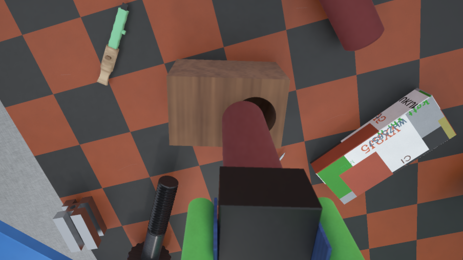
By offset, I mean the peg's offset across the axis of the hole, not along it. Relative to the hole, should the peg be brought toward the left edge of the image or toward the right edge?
It should be brought toward the right edge.

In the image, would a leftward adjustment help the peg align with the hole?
No

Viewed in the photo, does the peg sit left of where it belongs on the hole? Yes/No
Yes
